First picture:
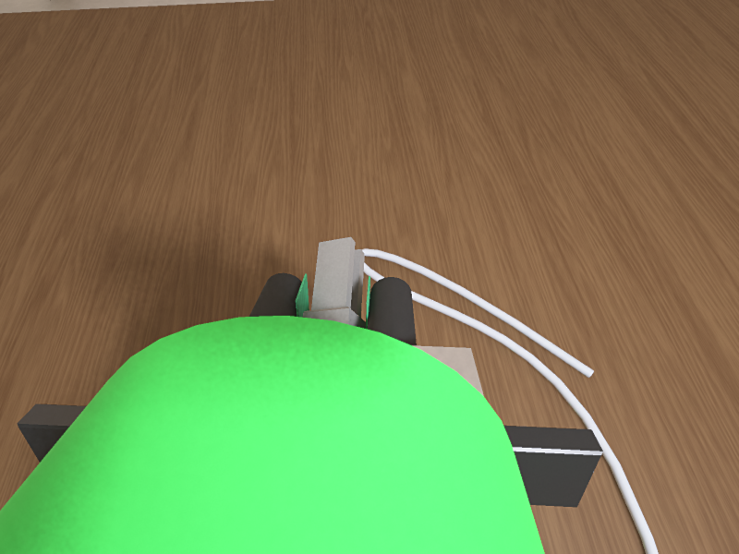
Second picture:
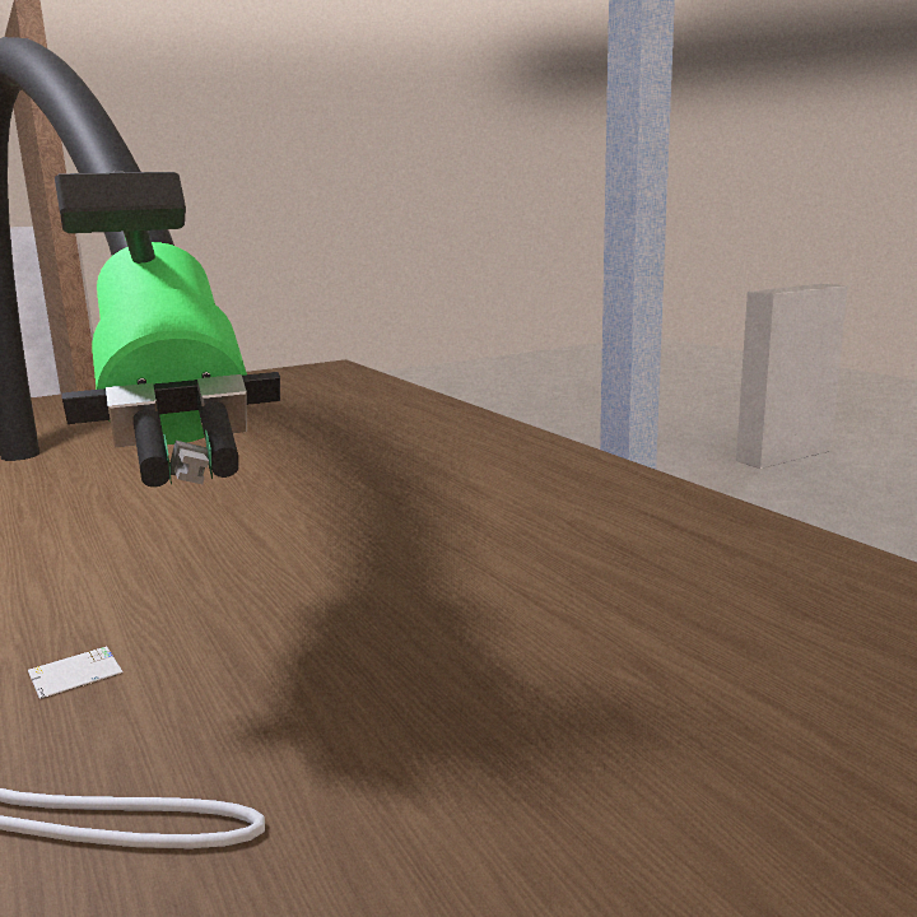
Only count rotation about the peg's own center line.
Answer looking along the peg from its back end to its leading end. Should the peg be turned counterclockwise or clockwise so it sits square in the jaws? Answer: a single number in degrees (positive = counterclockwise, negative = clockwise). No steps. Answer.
-21
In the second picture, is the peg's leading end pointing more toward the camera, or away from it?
Toward
